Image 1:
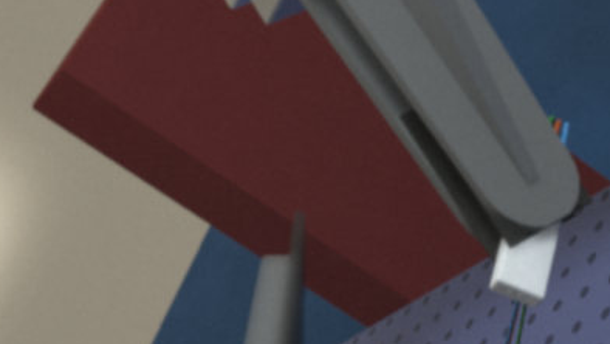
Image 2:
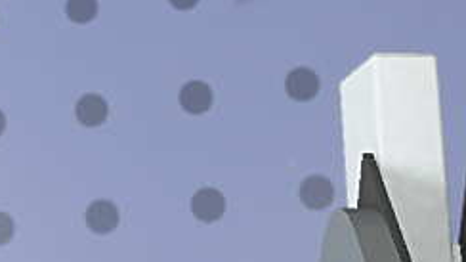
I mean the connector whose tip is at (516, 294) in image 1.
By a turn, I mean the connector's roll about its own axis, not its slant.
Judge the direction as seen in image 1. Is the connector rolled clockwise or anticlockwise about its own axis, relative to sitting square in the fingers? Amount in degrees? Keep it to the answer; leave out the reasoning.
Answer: anticlockwise, 4 deg
